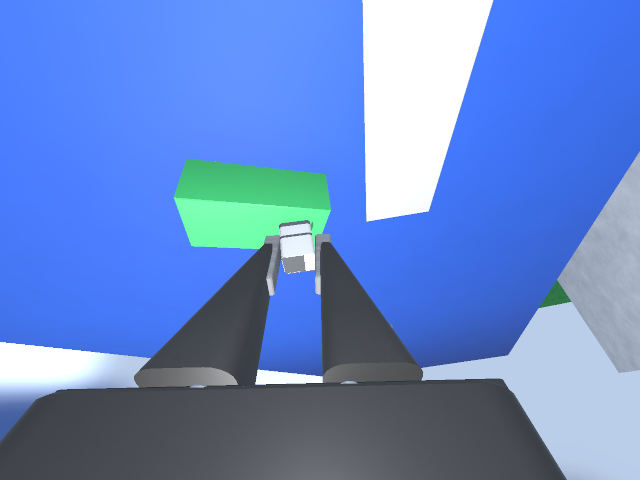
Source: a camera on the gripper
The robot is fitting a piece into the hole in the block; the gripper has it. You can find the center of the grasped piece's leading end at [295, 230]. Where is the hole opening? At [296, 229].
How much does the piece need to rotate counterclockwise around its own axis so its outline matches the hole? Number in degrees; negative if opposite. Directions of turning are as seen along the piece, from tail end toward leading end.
-13.0
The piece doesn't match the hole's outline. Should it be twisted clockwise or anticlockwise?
clockwise
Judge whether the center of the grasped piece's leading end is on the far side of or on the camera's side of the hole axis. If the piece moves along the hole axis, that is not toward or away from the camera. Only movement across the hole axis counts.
camera's side
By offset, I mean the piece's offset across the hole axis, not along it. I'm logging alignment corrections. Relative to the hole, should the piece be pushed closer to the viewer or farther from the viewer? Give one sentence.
It should be pushed farther from the viewer.
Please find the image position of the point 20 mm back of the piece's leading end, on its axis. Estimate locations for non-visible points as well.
[299, 262]
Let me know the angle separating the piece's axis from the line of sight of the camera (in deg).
51.6 degrees
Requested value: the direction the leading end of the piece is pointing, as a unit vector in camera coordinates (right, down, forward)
[-0.15, -0.80, 0.58]
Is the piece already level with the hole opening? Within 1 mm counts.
no
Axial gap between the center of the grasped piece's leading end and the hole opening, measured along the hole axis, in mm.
12.7 mm
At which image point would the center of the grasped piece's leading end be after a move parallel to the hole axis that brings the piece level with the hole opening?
[294, 212]
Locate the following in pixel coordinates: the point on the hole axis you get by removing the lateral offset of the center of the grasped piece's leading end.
[296, 246]
